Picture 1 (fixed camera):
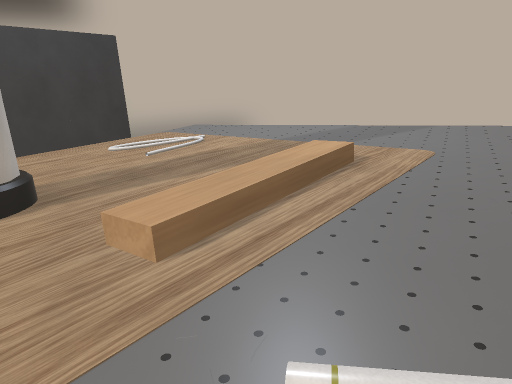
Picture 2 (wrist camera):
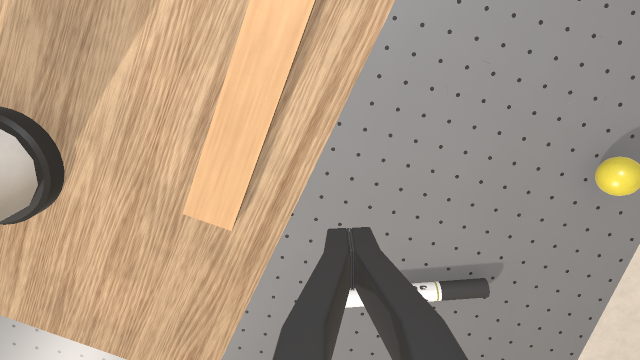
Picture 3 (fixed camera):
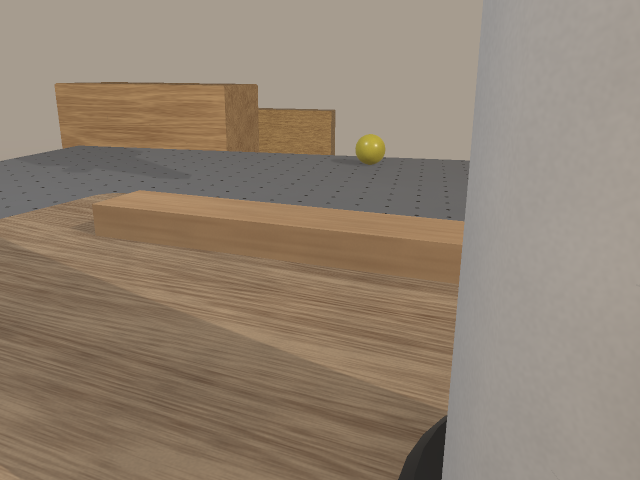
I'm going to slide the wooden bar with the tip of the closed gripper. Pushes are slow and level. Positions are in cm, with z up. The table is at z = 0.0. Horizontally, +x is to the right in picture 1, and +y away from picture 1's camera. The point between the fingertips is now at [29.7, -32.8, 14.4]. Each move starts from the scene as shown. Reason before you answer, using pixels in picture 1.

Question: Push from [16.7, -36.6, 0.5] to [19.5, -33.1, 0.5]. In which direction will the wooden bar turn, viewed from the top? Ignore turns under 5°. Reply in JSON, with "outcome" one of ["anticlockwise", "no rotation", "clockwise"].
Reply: Center of mass: [263, 179]
Path: [62, 265] to [150, 230]
Looking along the push, its line passes 0.1 cm left of the center of mass.
That leaves almost no lever to turn it.
Answer: {"outcome": "no rotation"}

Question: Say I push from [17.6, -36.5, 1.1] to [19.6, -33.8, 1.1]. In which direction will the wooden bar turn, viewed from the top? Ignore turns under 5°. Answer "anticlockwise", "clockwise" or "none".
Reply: Center of mass: [263, 179]
Path: [82, 250] to [146, 224]
The line of the push goes through the center of mass.
That leaves almost no lever to turn it.
Answer: none
